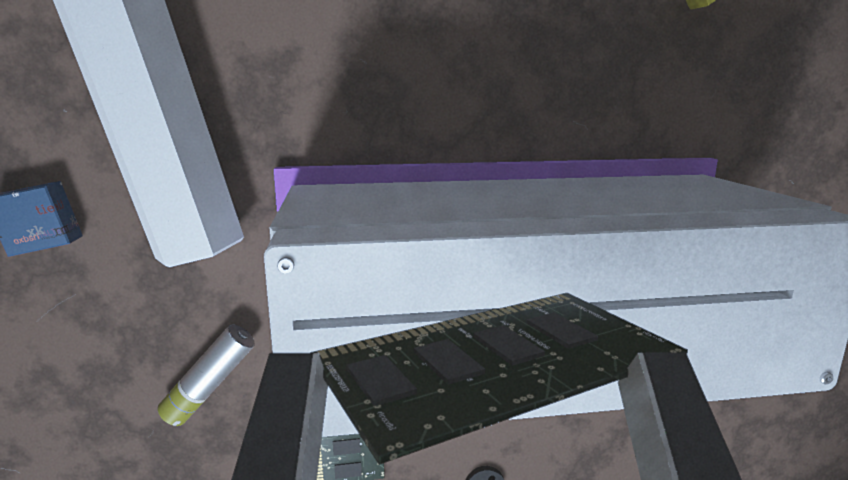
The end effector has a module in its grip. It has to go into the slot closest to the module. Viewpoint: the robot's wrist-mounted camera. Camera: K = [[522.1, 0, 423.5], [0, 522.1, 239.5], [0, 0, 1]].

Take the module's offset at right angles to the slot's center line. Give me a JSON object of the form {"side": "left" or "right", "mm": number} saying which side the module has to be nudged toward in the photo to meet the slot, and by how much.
{"side": "left", "mm": 8.8}
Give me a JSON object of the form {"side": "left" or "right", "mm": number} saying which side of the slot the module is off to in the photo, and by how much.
{"side": "right", "mm": 8.8}
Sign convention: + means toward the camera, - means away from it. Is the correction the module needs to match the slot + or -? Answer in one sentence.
The correction is -.
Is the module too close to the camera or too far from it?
Too close
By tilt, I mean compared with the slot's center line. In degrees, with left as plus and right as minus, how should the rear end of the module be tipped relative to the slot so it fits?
+19°
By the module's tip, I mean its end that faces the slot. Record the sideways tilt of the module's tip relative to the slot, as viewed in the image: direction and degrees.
Left, 19°
